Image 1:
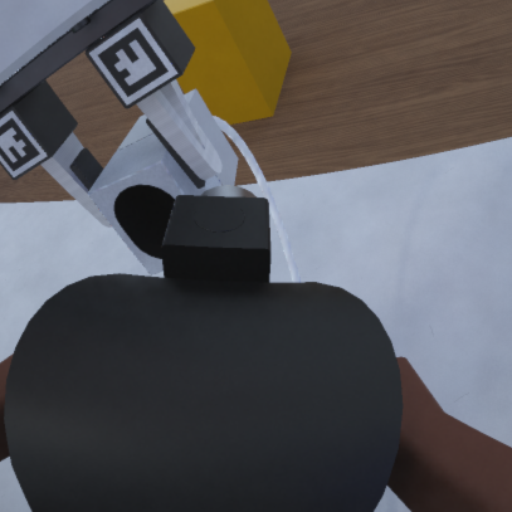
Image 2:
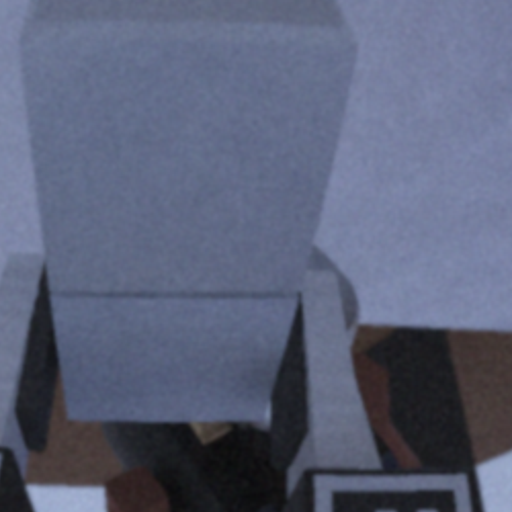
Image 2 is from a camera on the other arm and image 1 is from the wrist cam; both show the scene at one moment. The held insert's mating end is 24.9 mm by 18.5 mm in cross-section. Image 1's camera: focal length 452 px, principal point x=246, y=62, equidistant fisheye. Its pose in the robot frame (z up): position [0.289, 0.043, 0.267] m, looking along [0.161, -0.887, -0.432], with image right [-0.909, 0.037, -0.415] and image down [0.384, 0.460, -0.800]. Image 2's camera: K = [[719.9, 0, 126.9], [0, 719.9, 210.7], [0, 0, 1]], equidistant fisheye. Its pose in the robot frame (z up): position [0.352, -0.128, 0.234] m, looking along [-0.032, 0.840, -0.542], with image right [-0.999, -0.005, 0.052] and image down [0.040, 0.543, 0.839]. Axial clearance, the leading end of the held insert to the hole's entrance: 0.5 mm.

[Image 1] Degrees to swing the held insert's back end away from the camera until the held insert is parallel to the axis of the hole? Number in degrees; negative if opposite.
1

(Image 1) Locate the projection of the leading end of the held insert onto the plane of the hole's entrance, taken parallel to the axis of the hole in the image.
x=228, y=223

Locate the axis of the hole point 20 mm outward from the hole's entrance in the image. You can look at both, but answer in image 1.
x=135, y=274

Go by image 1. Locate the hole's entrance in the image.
x=155, y=224

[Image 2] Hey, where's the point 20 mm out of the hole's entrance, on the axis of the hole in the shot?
x=160, y=398

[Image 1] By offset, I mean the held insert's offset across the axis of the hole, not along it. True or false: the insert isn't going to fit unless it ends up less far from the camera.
False

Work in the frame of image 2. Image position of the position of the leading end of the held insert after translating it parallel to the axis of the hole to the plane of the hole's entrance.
x=286, y=282

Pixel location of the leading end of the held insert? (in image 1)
x=228, y=224

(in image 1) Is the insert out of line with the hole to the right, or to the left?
right

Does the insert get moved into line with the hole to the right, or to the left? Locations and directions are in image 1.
left

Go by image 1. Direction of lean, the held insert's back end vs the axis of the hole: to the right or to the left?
right

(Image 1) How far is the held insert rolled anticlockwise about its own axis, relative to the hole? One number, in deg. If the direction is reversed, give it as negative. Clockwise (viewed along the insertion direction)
-29

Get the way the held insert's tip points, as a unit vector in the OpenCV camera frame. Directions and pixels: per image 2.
[-0.04, -0.70, -0.71]

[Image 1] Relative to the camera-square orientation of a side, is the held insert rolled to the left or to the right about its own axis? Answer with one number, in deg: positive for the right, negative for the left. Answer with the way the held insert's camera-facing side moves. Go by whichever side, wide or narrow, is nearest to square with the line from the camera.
-4

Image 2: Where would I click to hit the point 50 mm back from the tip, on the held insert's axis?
x=252, y=439

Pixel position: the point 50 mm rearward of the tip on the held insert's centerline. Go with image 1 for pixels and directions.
x=213, y=390

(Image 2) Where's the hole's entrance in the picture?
x=164, y=324

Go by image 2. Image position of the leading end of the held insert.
x=286, y=284

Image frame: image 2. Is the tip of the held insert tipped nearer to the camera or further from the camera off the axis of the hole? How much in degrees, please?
nearer, 1 degree

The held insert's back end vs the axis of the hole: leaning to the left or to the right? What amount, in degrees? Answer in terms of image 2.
right, 2 degrees

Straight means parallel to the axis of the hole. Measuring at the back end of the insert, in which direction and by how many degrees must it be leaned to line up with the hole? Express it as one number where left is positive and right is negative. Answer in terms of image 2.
+2°
